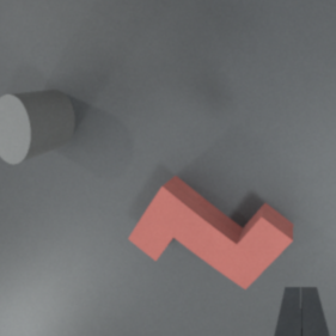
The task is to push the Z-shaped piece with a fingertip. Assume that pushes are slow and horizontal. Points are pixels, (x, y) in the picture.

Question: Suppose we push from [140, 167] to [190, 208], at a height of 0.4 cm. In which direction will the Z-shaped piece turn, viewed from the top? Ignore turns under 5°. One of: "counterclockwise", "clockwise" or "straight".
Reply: straight
